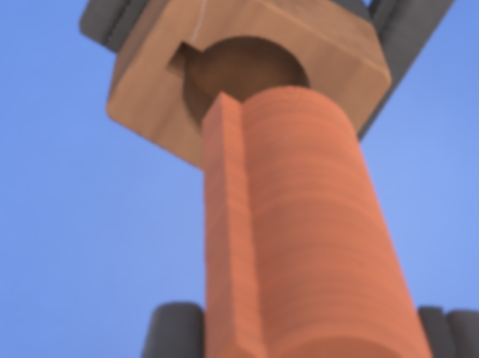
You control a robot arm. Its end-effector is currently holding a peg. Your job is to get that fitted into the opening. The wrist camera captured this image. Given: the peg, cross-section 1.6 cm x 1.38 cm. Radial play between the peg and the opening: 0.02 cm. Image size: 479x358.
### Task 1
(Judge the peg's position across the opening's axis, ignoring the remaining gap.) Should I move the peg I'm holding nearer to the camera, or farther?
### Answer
I should move it nearer.
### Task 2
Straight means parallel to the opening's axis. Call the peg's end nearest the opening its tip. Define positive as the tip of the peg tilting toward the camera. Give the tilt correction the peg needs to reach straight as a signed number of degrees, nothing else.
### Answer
4.2
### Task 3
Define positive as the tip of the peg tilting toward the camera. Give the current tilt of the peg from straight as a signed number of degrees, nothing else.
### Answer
-4.2
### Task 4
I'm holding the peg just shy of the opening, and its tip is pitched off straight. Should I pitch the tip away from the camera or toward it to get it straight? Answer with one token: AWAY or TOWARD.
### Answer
TOWARD
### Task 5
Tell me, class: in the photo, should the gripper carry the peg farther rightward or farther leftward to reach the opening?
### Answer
It should carry it farther leftward.
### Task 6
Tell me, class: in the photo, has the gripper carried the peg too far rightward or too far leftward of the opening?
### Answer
It has carried it too far rightward.
